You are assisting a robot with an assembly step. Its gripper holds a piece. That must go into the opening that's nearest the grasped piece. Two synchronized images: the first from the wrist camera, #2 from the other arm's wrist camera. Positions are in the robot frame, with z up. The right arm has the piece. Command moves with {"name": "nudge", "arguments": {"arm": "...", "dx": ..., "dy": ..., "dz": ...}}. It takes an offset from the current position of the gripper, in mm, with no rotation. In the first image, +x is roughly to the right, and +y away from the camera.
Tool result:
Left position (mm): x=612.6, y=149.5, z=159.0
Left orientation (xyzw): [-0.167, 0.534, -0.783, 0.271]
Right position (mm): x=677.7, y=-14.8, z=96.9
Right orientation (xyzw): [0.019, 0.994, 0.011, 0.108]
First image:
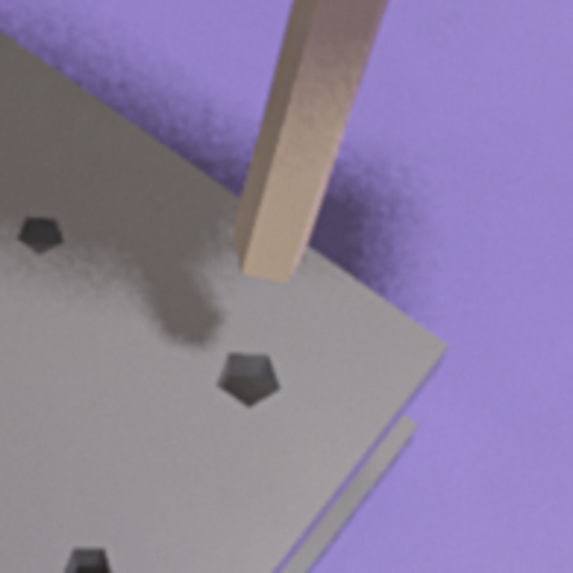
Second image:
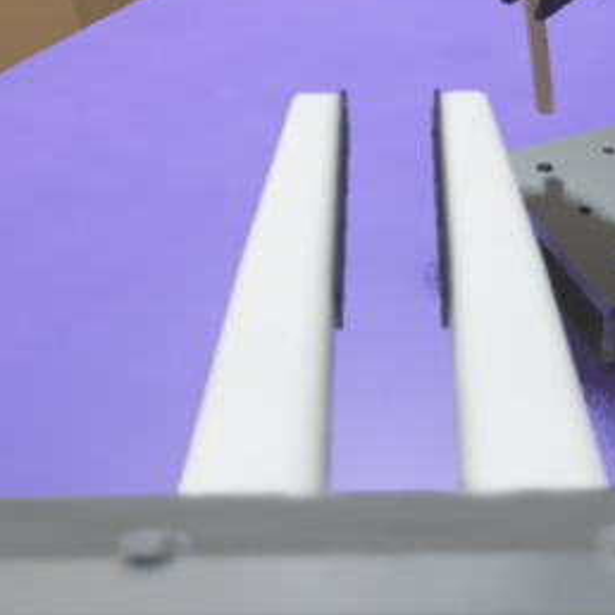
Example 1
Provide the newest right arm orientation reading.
[0.019, 0.994, 0.011, 0.108]
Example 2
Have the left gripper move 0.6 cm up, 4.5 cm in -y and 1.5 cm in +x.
{"name": "nudge", "arguments": {"arm": "left", "dx": 15.0, "dy": -45.0, "dz": 6.0}}
